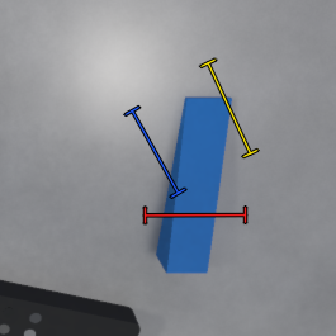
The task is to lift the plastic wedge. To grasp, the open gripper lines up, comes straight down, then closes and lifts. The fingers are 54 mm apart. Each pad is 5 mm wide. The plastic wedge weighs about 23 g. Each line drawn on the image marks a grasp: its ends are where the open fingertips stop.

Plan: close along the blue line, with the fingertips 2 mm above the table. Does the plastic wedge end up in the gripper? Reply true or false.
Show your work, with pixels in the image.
Open fingertips: [132, 110] and [178, 193]
Way in: a finger hits the plastic wedge at [183, 207].
Answer: false
